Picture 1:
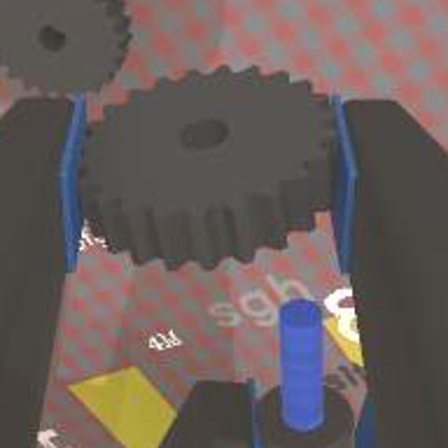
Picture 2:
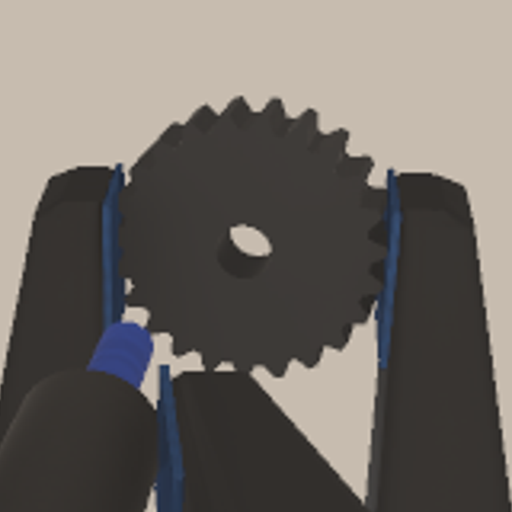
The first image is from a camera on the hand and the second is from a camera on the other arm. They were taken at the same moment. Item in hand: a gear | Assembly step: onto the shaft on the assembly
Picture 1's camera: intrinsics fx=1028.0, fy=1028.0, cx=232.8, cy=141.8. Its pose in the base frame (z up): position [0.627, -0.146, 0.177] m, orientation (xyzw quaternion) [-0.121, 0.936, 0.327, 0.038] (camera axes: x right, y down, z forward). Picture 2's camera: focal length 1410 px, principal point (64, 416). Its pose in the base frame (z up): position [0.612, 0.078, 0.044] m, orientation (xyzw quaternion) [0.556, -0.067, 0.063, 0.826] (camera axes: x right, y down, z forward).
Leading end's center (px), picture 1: (213, 184)
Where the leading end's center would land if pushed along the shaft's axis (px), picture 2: (223, 322)

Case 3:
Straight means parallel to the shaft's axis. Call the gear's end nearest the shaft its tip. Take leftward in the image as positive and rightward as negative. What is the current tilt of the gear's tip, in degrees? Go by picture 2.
6°

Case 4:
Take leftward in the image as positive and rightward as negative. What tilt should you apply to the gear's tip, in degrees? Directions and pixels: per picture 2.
-6°

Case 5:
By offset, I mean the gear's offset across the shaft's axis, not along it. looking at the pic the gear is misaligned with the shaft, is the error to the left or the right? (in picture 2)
to the right

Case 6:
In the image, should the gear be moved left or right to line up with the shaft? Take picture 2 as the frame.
Left
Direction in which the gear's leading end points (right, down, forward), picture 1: [0.15, 0.82, 0.55]
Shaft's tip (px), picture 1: (300, 313)
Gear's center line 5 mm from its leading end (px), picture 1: (206, 149)
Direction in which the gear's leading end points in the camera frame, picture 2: [-0.32, 0.45, -0.83]
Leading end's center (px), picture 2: (243, 252)
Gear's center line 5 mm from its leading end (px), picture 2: (252, 236)
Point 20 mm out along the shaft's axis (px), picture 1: (296, 176)
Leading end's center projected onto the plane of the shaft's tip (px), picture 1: (222, 299)

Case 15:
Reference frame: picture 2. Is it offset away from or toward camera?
Toward

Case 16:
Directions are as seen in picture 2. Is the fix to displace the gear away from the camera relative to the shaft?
Yes
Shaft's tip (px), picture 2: (127, 345)
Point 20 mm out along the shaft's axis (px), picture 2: (160, 265)

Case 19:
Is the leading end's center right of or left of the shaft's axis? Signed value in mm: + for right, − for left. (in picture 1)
-9.5

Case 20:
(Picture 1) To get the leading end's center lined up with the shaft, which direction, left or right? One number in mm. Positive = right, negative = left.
9.5
